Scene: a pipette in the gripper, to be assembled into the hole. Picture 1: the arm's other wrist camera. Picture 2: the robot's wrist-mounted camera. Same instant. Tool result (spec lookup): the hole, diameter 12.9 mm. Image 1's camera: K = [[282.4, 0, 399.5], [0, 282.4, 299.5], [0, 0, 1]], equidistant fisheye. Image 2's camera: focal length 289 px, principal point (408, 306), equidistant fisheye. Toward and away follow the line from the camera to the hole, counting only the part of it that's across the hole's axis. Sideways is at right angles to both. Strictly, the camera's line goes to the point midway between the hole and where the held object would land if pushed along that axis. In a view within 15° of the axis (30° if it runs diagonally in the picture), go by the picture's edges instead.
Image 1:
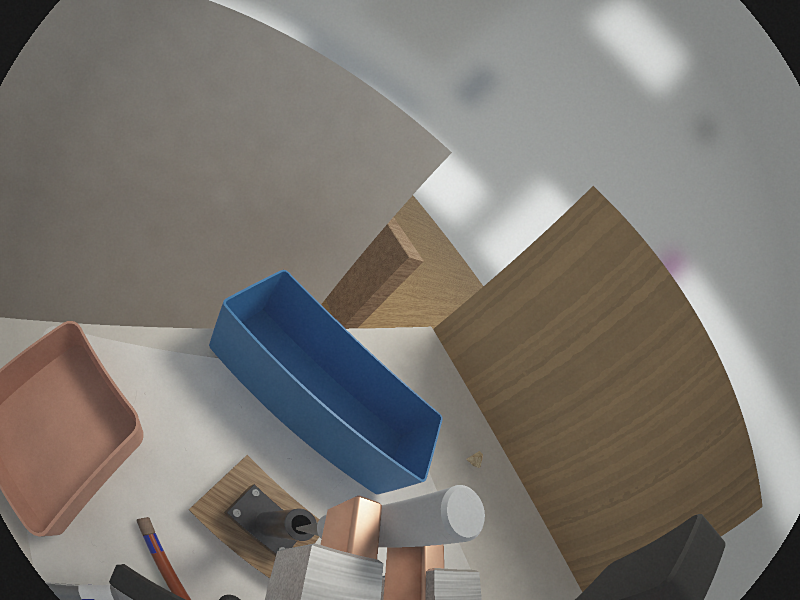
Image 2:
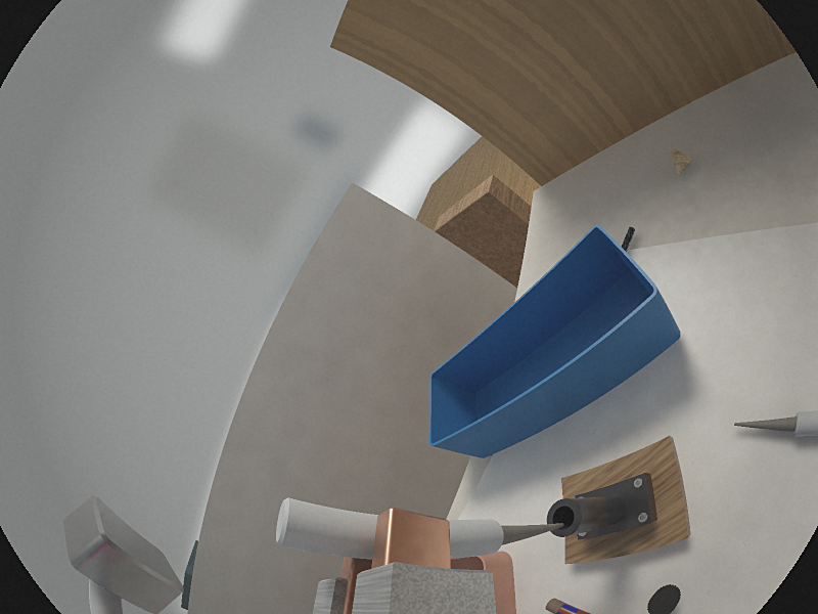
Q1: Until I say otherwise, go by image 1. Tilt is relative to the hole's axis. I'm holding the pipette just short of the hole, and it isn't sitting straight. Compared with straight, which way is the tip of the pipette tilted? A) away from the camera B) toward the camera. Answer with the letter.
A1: A
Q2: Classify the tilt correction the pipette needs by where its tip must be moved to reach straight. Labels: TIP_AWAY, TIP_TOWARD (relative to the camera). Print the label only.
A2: TIP_TOWARD
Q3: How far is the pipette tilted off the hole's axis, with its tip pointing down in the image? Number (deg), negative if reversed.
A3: -0.2
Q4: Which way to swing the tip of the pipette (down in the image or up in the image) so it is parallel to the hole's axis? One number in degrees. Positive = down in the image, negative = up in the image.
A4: 0.2
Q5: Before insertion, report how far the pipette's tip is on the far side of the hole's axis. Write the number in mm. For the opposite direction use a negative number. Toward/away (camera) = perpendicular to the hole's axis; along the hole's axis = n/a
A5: -2.8
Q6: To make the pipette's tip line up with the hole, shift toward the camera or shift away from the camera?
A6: away
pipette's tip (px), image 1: (297, 528)
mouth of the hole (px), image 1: (301, 524)
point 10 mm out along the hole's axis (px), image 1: (308, 524)
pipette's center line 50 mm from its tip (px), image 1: (331, 529)
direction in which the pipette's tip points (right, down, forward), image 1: [-0.58, 0.64, 0.51]
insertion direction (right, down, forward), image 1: [-0.63, 0.61, 0.47]
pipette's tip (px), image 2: (562, 524)
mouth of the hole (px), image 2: (563, 517)
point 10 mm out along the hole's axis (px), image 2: (553, 518)
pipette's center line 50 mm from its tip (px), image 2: (492, 536)
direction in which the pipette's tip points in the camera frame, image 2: [0.87, 0.38, 0.32]
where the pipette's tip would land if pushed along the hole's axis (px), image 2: (562, 524)
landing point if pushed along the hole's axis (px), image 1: (297, 528)
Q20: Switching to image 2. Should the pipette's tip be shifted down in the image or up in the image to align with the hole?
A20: up
